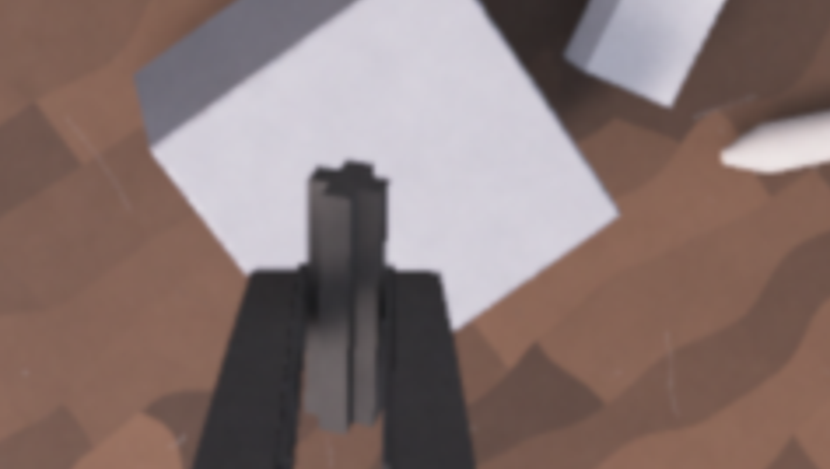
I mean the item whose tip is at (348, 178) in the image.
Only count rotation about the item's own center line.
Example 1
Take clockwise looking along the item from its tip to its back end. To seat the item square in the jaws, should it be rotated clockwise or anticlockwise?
anticlockwise
